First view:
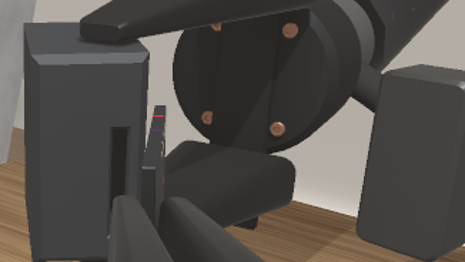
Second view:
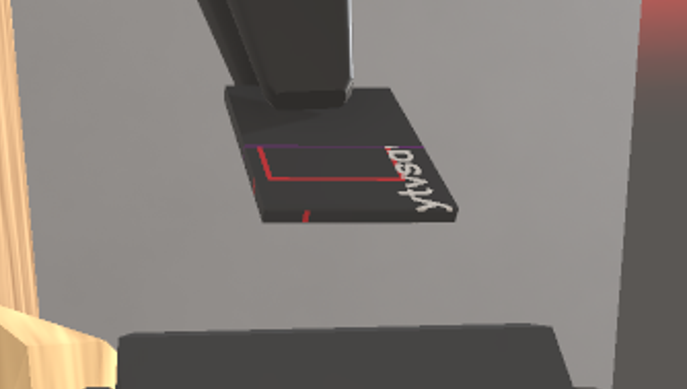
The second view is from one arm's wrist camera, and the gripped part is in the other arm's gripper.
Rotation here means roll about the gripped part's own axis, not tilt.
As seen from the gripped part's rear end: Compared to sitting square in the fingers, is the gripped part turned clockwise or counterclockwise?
counterclockwise
